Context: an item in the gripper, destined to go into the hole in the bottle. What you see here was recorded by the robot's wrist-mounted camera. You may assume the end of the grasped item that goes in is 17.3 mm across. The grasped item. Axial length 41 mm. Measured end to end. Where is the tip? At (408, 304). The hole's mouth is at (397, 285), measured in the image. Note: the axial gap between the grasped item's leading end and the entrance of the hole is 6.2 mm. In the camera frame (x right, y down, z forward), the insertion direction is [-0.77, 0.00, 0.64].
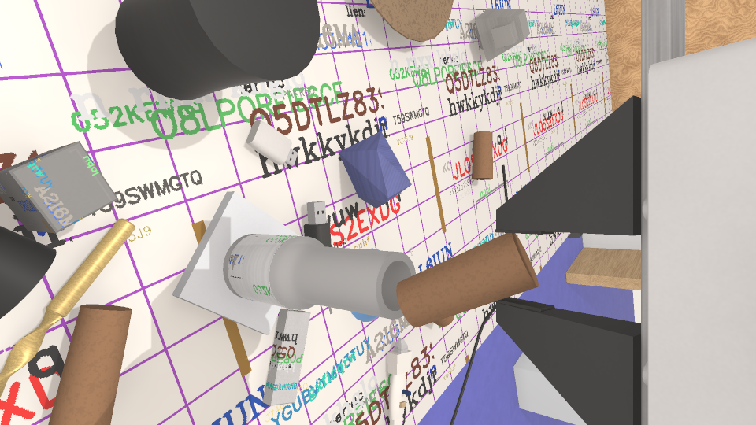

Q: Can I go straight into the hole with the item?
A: Not yet. Swing the item's tail end 27.6° down in the image and 10.1° toward the camera, pivoting on its tip. Shift the item 6 mm up in the image. Then push it straight in.
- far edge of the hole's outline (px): (411, 288)
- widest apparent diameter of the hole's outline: 51 px
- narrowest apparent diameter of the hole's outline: 30 px
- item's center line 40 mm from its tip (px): (522, 259)
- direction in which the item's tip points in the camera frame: [-0.83, 0.42, 0.36]
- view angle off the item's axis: 67.7°
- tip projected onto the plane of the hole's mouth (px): (394, 301)
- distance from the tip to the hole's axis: 6 mm
